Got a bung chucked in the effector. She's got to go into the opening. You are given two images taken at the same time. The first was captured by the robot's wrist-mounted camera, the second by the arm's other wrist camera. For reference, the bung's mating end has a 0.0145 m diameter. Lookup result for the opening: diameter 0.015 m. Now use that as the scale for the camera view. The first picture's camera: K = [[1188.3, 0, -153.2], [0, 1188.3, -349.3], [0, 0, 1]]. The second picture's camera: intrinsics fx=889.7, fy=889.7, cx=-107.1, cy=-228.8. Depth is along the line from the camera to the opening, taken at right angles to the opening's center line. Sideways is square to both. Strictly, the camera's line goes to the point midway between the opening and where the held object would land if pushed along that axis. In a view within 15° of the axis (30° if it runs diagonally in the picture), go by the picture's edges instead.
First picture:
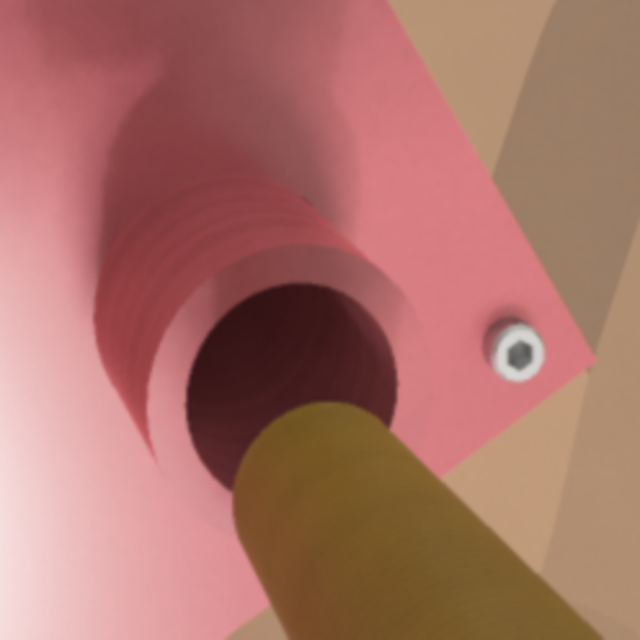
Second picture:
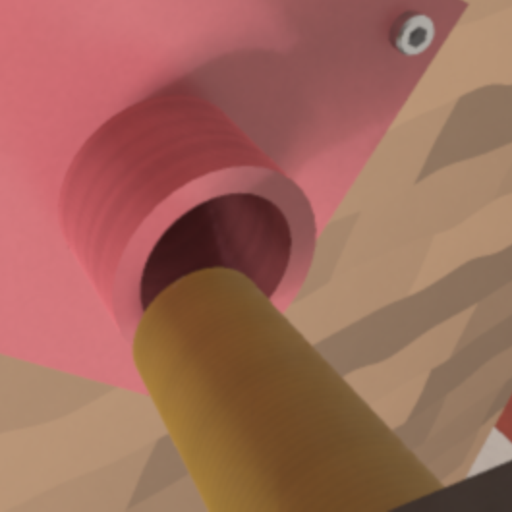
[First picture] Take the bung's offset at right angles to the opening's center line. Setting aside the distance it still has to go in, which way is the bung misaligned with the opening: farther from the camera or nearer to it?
Farther

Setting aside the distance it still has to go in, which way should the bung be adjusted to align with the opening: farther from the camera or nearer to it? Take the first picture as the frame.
Nearer

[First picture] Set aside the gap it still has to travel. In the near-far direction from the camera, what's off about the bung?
It's too far from the camera.
